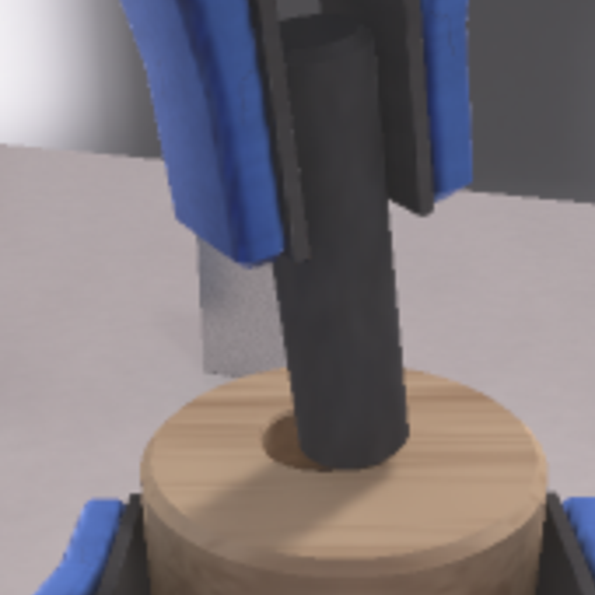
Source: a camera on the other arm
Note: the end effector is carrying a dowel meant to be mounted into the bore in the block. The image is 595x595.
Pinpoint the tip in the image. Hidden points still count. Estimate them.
(354, 444)
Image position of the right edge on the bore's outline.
(389, 436)
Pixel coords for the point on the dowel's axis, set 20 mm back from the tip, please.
(336, 295)
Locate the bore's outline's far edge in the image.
(325, 406)
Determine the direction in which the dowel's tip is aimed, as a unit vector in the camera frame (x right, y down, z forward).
[0.13, 0.80, 0.59]
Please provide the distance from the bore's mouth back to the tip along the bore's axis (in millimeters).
1
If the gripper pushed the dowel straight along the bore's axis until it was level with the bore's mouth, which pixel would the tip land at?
(354, 453)
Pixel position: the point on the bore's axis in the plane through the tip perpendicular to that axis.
(325, 427)
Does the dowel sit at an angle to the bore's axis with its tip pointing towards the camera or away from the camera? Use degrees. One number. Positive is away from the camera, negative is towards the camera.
4.1
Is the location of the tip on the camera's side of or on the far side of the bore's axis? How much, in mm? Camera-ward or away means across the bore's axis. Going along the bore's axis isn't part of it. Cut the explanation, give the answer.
4 mm to the camera's side
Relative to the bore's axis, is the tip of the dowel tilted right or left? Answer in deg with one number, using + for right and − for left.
6.3
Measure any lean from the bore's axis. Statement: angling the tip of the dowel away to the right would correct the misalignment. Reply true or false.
false
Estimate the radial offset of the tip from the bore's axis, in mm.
5
